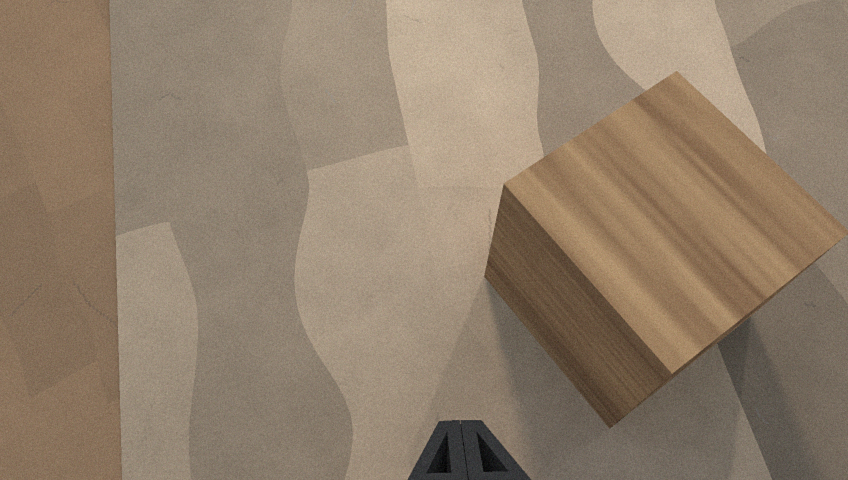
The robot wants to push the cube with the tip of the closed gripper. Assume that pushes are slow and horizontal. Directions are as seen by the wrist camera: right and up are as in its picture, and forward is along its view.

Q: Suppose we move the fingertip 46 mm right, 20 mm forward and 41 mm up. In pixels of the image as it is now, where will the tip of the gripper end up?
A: [648, 242]

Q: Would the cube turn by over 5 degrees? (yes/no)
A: no
